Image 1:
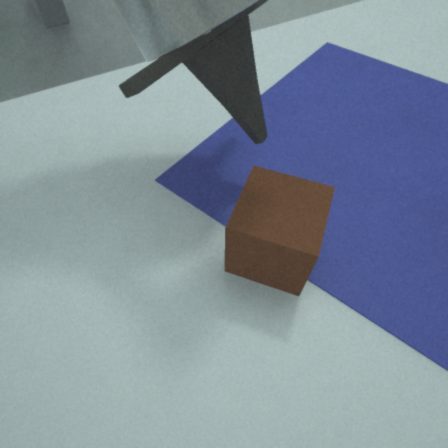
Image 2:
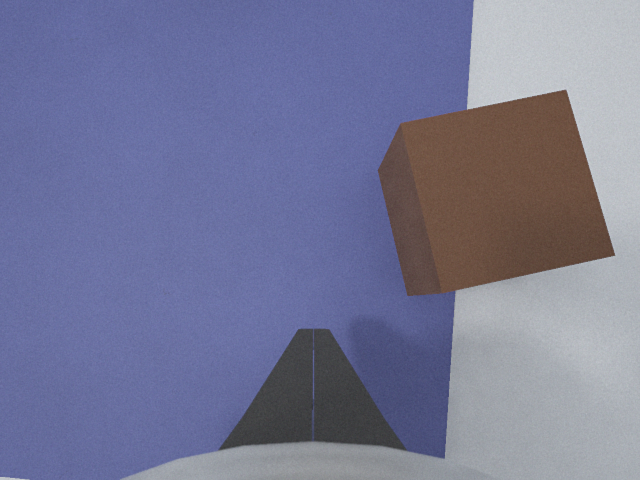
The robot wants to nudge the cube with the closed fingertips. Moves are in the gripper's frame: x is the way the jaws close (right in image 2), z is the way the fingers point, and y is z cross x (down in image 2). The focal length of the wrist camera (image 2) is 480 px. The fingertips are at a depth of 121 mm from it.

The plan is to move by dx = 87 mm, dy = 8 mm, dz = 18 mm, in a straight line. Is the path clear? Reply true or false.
true
